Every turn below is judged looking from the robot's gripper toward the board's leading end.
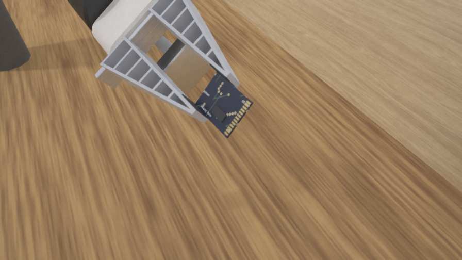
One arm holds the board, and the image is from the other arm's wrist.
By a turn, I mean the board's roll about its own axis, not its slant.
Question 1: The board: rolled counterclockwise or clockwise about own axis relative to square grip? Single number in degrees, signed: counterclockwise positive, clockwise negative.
-12
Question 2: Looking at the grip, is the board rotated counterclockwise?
No
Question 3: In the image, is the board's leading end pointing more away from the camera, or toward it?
Toward
